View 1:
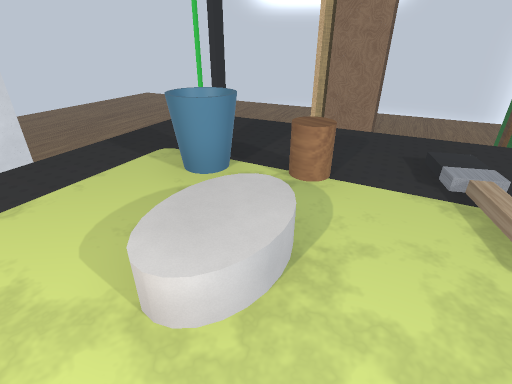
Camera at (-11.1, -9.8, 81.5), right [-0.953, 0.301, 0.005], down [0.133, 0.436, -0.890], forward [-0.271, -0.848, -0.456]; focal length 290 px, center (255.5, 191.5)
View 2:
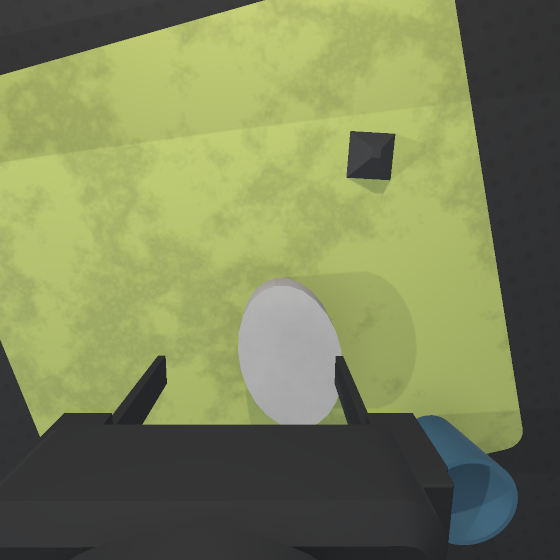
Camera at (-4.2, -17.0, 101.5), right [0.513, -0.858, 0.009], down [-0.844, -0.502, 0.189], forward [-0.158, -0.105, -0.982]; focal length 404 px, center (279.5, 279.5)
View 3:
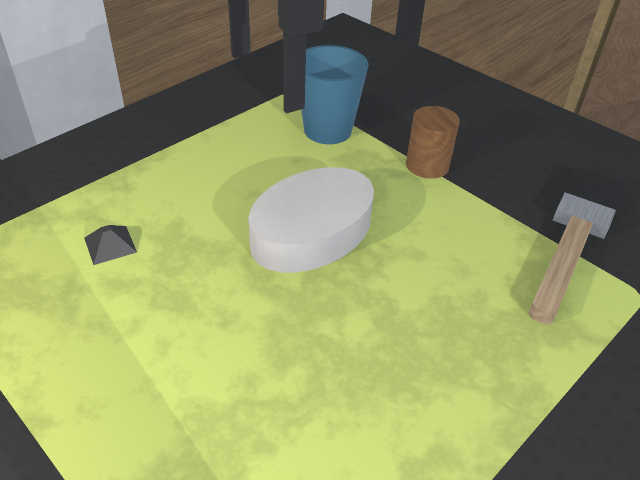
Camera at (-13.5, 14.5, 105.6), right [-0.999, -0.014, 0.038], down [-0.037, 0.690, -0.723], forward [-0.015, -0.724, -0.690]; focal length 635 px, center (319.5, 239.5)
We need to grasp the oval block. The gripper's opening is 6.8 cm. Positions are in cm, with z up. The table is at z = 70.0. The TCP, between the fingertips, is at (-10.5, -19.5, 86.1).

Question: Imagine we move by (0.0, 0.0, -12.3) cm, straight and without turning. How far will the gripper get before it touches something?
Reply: All the way
